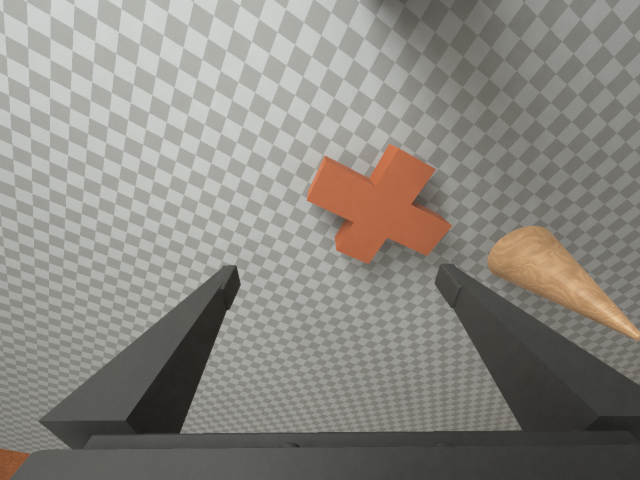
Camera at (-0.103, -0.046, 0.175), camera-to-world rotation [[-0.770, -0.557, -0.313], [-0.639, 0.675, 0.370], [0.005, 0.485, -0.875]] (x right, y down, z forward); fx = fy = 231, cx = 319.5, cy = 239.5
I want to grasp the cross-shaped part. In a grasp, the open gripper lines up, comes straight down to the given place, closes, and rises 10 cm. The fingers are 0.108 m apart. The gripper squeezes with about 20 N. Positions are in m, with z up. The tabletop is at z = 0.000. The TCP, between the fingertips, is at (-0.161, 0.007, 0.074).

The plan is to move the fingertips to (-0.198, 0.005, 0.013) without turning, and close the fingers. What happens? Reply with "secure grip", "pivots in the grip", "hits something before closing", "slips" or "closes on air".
slips

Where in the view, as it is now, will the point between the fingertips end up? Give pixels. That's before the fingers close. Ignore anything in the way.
(368, 250)

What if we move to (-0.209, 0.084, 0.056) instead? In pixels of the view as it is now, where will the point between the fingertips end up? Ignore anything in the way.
(317, 351)

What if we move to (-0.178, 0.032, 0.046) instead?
(329, 284)
